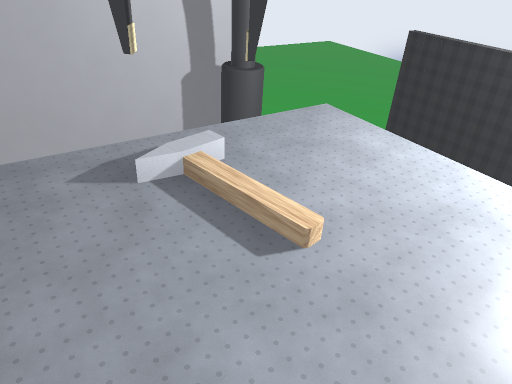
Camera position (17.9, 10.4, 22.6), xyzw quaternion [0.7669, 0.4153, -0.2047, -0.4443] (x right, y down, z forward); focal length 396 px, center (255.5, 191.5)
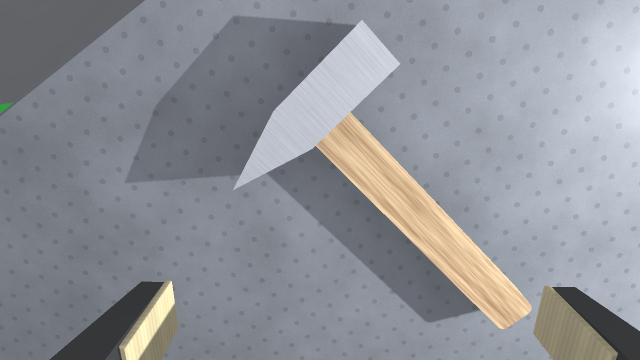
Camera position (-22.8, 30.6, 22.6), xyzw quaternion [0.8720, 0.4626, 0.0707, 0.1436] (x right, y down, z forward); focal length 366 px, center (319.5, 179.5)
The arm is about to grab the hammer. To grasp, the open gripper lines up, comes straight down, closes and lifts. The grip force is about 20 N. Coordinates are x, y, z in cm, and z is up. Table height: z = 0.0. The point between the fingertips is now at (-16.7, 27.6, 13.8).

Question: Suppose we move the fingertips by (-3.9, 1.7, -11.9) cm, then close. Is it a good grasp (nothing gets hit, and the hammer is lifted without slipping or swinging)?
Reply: Yes.

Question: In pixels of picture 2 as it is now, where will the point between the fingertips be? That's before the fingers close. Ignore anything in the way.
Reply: (326, 106)

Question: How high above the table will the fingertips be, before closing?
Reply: 1.9 cm

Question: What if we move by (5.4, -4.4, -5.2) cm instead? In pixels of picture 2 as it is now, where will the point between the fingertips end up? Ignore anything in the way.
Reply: (329, 358)

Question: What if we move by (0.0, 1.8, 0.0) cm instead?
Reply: (411, 276)

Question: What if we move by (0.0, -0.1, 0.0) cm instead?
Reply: (352, 308)
